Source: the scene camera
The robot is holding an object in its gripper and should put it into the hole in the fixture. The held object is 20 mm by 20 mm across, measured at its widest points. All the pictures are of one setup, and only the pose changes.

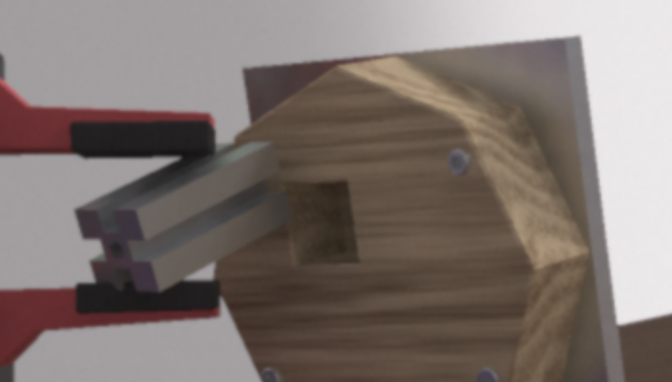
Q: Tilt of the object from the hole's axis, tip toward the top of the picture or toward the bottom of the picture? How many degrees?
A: 10.9 degrees up
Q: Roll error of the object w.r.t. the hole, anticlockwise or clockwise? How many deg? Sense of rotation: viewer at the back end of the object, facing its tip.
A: 2.3 degrees clockwise
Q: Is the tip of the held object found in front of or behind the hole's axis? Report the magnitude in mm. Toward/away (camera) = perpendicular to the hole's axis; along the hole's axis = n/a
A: 12.1 mm behind
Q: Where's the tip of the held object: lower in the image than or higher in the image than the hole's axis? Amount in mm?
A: 14.1 mm higher
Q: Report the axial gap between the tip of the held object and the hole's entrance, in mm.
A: 6.4

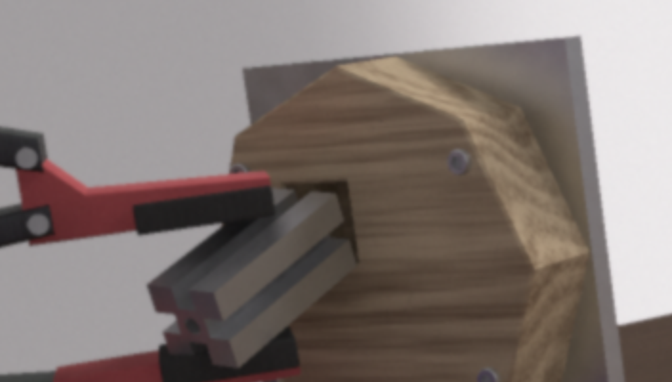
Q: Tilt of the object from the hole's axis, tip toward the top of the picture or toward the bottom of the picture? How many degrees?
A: 18.7 degrees up
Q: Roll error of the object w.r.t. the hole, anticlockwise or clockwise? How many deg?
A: 7.2 degrees clockwise
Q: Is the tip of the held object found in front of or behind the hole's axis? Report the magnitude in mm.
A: 1.9 mm in front
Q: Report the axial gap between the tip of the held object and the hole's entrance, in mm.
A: 4.5

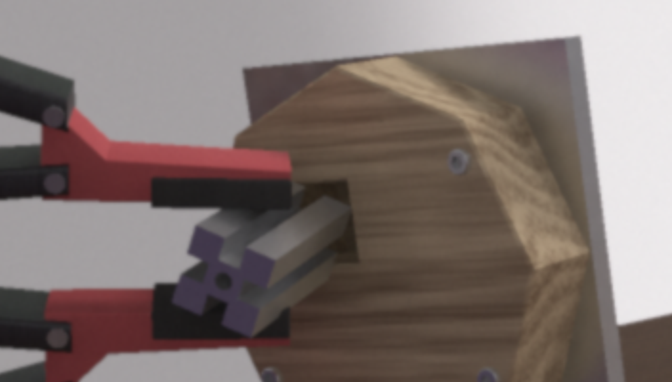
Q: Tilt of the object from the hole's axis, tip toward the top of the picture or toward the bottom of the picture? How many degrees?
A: 9.0 degrees up
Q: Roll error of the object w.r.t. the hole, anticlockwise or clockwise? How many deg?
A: 30.2 degrees clockwise
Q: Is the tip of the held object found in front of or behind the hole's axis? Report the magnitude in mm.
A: 1.8 mm behind
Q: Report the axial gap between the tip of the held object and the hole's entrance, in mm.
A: 4.0

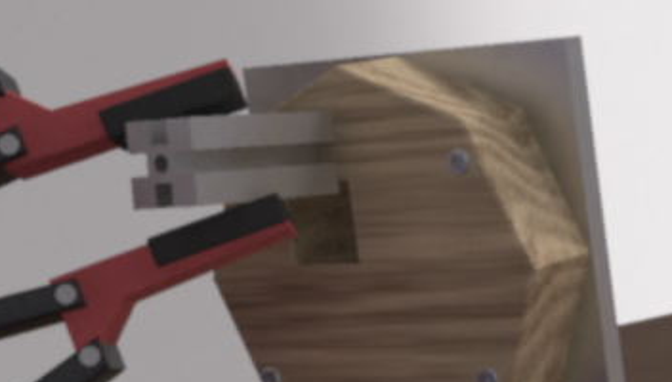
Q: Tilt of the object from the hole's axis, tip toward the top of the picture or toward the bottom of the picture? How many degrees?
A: 5.2 degrees down
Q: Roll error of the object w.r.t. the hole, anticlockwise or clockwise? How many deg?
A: 0.1 degrees anticlockwise
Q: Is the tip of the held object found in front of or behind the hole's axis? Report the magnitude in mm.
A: 3.0 mm in front
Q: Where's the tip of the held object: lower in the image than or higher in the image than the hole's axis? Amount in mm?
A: 17.6 mm higher
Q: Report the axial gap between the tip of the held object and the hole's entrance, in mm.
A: 2.6

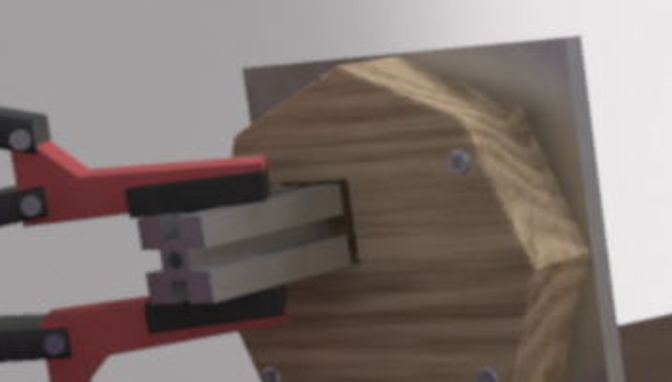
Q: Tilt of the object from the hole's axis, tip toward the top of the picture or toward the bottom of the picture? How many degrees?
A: 0.0 degrees
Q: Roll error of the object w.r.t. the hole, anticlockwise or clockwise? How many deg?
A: 0.0 degrees
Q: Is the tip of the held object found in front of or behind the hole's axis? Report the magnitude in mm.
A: 0.0 mm
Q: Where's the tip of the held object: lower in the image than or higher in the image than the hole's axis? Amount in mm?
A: 0.0 mm
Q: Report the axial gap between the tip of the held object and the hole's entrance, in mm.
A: 2.3

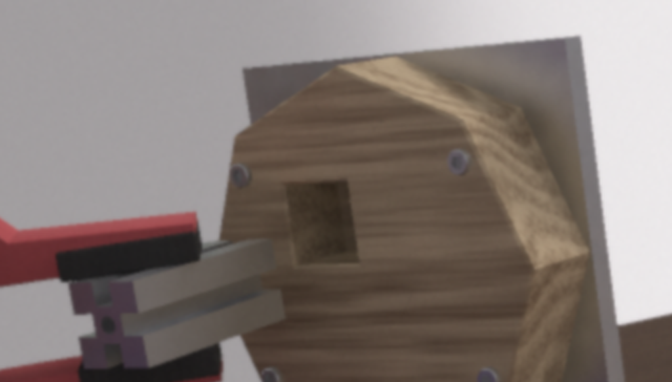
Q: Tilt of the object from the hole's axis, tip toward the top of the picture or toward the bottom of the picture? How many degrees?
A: 2.0 degrees up
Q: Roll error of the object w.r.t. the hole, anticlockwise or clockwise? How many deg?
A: 0.0 degrees
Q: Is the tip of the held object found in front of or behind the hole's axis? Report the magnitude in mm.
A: 14.5 mm behind
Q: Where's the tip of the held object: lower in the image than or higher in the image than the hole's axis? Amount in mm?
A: 8.7 mm lower
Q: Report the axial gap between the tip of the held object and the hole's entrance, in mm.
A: 14.6

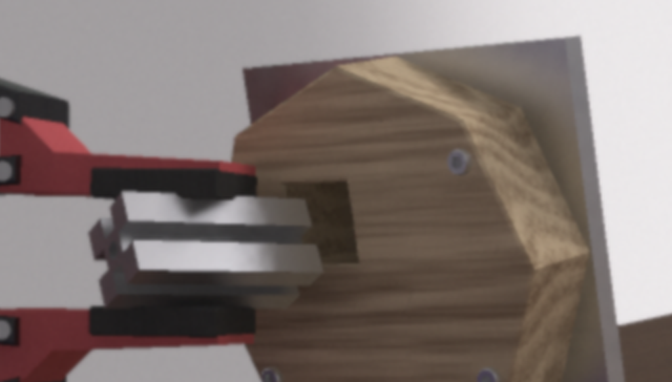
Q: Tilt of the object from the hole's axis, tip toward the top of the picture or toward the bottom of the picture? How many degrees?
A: 14.0 degrees down
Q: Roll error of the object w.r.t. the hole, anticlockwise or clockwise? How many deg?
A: 27.3 degrees anticlockwise
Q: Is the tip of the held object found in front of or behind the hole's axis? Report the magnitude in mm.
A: 4.3 mm behind
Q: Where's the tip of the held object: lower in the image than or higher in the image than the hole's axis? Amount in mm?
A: 5.7 mm lower
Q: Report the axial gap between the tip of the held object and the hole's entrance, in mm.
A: 6.6
